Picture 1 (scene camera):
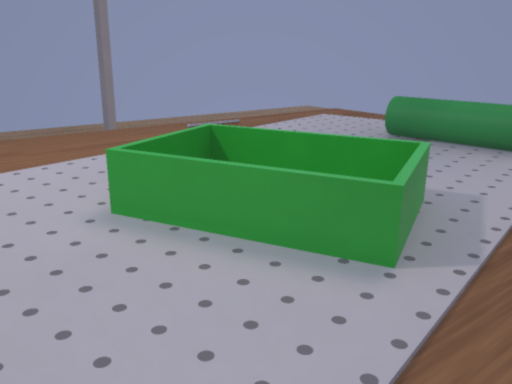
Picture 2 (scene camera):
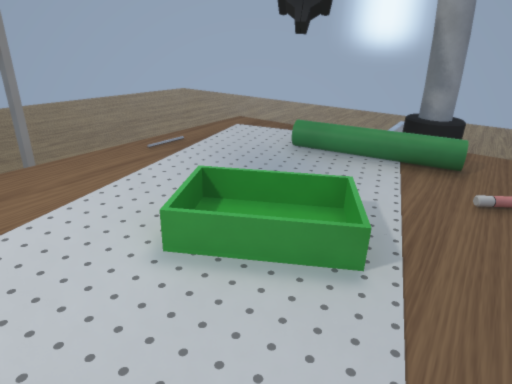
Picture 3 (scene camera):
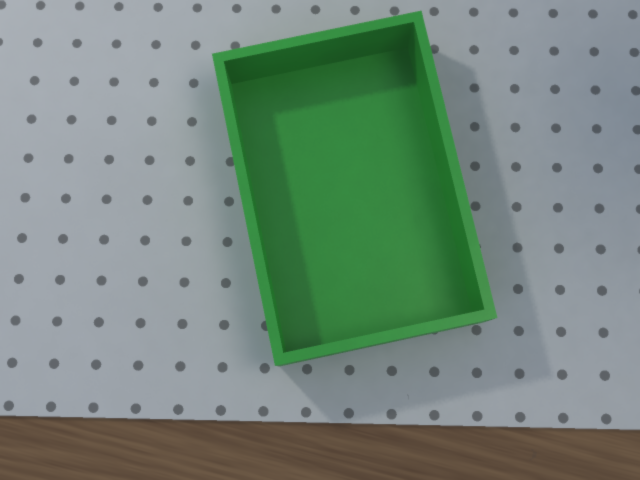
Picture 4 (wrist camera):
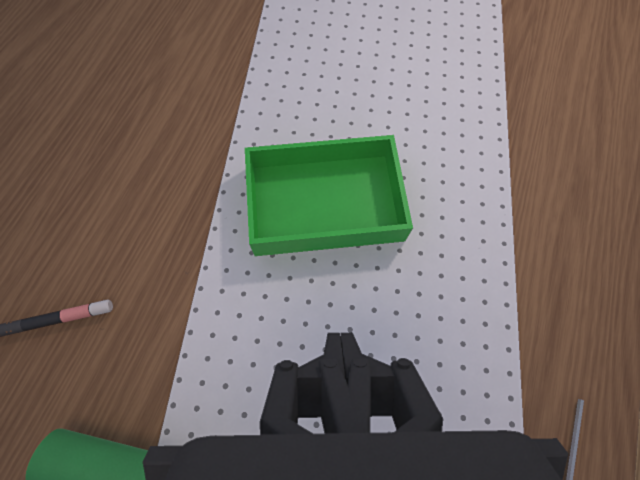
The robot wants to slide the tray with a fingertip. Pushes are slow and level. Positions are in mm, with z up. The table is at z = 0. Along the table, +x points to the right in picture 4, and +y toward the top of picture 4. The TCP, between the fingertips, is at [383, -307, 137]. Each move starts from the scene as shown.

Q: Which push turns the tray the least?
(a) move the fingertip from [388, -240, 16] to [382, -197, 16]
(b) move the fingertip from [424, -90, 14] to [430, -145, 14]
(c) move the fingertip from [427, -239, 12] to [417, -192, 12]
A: (a)
